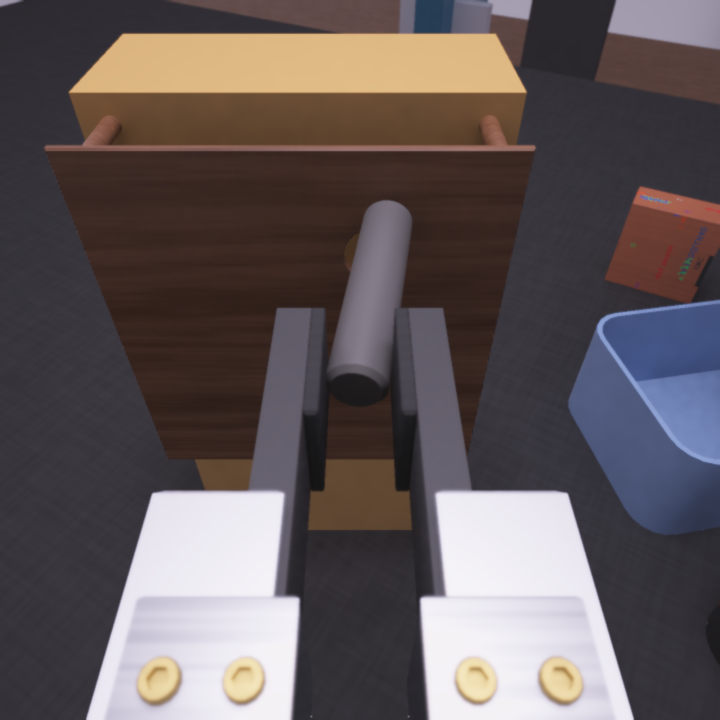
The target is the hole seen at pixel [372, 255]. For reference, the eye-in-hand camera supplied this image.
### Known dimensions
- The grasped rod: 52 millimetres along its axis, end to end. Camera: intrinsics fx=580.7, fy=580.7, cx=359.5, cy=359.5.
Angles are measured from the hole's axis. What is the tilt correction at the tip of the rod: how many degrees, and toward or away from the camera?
3° away from the camera
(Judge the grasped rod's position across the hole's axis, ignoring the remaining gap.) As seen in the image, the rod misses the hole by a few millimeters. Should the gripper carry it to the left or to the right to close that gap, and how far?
To the left, 4.2 mm
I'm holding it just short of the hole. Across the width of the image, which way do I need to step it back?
To the left.
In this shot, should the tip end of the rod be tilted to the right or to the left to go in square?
It should be tilted to the left.
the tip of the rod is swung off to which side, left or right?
right
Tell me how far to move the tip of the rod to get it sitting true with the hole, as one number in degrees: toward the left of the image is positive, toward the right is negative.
8°
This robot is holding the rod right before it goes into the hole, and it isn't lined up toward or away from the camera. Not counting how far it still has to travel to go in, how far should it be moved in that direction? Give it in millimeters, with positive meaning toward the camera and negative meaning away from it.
-10.5 mm
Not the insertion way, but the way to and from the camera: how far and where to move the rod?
10.5 mm farther from the camera
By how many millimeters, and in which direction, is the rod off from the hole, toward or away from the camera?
10.5 mm toward the camera
